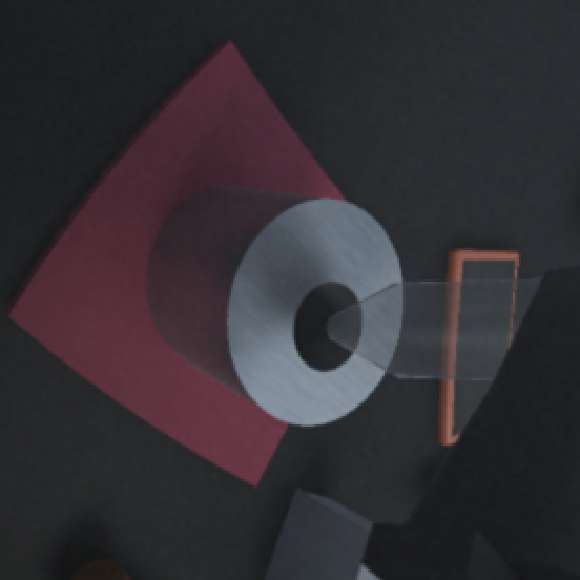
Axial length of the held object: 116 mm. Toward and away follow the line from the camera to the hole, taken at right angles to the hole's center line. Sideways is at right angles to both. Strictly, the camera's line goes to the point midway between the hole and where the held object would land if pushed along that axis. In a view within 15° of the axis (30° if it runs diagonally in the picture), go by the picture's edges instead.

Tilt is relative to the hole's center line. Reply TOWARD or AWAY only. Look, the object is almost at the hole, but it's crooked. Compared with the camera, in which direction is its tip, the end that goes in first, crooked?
TOWARD

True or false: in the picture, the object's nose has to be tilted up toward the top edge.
True

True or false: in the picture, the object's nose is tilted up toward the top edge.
False

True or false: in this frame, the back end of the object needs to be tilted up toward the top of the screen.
False
